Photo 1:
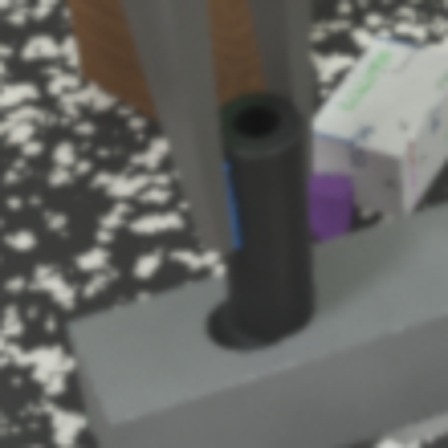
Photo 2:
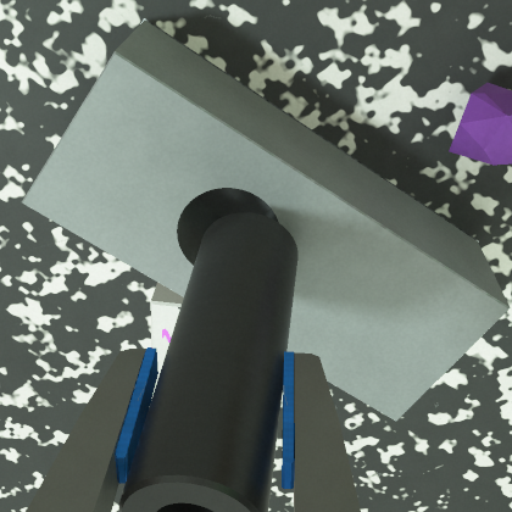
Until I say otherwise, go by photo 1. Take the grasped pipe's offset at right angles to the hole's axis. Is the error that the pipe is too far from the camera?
Yes
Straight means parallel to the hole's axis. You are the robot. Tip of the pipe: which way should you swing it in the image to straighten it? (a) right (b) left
a
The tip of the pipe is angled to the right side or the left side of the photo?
It is angled to the left side.
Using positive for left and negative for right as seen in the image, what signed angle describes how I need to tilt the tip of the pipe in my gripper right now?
-3°
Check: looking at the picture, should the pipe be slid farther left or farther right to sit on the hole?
Farther left
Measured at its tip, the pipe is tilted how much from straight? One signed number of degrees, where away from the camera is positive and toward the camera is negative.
+9°
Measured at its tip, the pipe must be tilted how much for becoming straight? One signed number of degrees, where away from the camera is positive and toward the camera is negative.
-9°
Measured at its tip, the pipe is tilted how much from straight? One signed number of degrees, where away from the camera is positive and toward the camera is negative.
+9°
